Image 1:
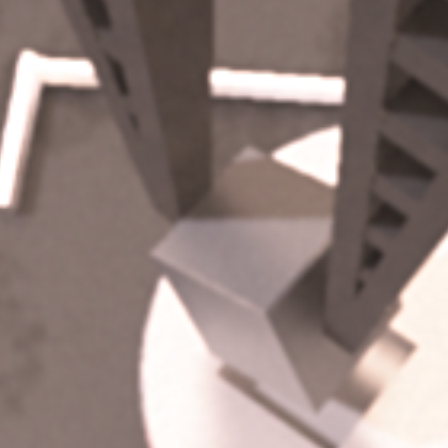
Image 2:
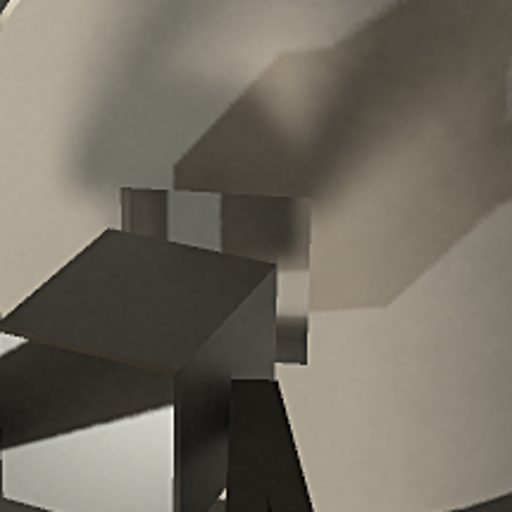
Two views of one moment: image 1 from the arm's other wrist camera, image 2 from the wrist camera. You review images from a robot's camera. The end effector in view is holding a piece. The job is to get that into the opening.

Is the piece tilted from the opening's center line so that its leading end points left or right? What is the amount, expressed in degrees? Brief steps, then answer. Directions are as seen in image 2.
Leading end at [192, 325]
20 mm back along its center line: [92, 430]
If it were straight, that would be at [159, 445]
The difference has a component of 69.0 px left
At about 11.74 px/mm, that's 69.0 / 11.74 = 5.9 mm
Its tail end leans asin(5.9 / 20) = 17° that way, so its leading end points right
Final answer: right, 17 degrees
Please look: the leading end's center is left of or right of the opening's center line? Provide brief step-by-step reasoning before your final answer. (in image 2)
Leading end at [192, 325], opening at [215, 277]
Gap along the axis ≈ 8.6 mm
Pushed straight in, it lands at [205, 281]
Its miss has a component of 8.5 px left
Scale that way ≈ 10.07 px/mm
Offset = 8.5 / 10.07 = 0.8 mm
Final answer: left
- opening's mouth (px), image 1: [317, 359]
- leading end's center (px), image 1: [306, 332]
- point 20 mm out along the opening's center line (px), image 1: [313, 294]
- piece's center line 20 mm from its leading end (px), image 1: [259, 232]
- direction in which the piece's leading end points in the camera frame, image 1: [0.23, 0.51, 0.83]
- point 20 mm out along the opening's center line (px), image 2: [185, 385]
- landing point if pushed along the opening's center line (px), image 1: [308, 358]
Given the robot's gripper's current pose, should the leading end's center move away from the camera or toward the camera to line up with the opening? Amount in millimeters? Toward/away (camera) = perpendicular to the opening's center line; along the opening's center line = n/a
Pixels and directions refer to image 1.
toward, 0.2 mm
